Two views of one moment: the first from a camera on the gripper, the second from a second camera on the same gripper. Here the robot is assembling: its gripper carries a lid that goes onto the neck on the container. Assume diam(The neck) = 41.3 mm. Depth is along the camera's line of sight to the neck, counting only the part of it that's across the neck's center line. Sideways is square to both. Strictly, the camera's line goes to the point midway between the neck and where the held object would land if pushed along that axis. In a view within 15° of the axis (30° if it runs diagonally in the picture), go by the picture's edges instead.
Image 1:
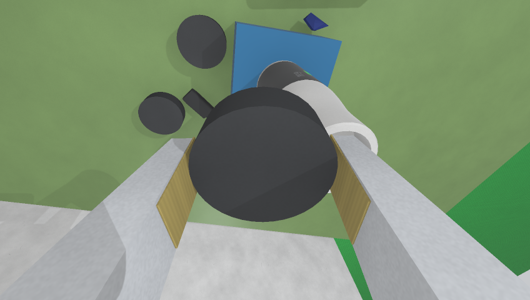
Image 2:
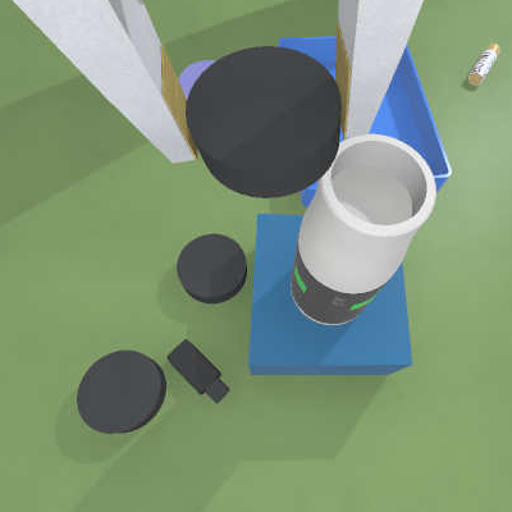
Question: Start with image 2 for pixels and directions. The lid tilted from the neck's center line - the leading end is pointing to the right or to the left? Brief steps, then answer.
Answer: Leading end at [270, 137]
10 mm back along its center line: [266, 117]
If it were straight, that would be at [270, 117]
The difference has a component of 3.9 px to the left
At about 3.25 px/mm, that's 3.9 / 3.25 = 1.2 mm
Its tail end leans asin(1.2 / 10) = 7° that way, so its leading end points to the right
Final answer: Right

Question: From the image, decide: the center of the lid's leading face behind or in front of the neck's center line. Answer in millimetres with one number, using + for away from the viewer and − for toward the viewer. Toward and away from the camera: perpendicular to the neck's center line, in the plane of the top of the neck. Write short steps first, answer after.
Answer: Image 2: leading end at [270, 137], neck at [379, 181]
Image 1: leading end at [263, 147], neck at [336, 162]
Let g be the gap along the axis, d the offset away from image 2's camera, and s the offset to the right in image 2
s ≈ -39.1 mm
In image 2 it looks -1.7 mm out along the axis: 0.57 g + 0.8 d + 0.19 s = -1.7
In image 1 it looks -19.6 mm out along the axis: 0.72 g - 0.37 d + 0.59 s = -19.6
Solving: g = 6.2 mm, d = 2.7 mm
Final answer: 2.7

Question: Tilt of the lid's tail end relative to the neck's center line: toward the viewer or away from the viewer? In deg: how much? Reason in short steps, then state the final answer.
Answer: Leading end at [270, 137]
10 mm back along its center line: [266, 117]
If it were straight, that would be at [270, 117]
The difference has a component of 1.3 px toward the viewer
At about 2.59 px/mm, that's 1.3 / 2.59 = 0.5 mm
Its tail end leans asin(0.5 / 10) = 3° that way, so its leading end points away from the viewer
Final answer: 3 degrees toward

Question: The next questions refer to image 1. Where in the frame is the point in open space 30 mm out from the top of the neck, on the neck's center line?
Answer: [374, 214]

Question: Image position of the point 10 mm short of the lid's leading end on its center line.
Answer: [263, 163]

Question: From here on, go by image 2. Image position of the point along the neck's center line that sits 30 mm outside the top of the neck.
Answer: [405, 124]

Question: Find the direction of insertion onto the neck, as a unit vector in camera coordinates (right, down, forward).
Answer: [-0.13, 0.42, 0.90]

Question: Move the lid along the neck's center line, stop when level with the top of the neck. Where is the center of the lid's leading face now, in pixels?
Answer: [270, 148]

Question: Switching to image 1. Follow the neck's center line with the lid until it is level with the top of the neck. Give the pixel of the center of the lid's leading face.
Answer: [260, 138]

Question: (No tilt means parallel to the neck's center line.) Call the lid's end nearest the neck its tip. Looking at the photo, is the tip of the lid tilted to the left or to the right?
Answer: To the right.

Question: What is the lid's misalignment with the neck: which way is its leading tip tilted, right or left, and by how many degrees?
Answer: Right, 7 degrees
